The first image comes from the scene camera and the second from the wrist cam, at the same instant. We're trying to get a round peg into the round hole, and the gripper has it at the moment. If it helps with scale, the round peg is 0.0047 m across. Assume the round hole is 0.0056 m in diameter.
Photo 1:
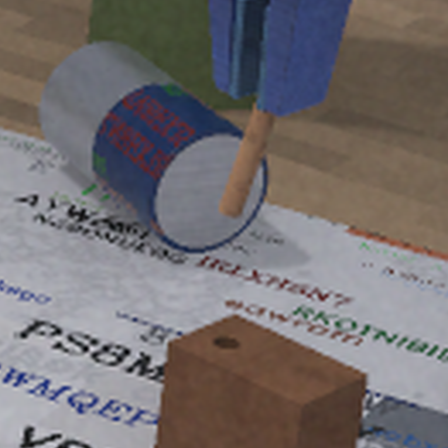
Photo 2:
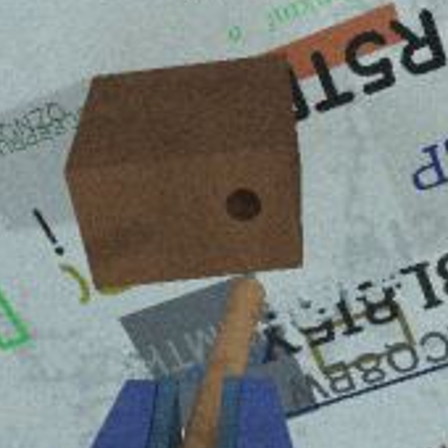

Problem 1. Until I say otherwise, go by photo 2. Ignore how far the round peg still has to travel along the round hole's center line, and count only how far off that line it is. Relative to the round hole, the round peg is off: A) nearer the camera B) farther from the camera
A
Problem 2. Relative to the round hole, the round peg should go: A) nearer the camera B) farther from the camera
B
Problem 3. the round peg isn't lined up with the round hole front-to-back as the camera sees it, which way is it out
forward, toward the camera
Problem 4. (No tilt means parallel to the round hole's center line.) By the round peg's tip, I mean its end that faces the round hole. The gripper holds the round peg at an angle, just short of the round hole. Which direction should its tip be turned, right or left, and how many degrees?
Left, 9 degrees
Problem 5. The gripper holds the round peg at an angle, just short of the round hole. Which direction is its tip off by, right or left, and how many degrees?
Right, 9 degrees
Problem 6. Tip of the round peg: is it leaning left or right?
Right.
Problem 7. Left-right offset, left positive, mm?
-1 mm
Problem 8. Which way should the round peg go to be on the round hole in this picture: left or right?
left
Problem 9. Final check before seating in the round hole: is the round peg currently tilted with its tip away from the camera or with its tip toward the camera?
It is tilted with its tip 6° toward the camera.
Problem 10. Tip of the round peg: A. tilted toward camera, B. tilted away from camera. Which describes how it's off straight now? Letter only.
A
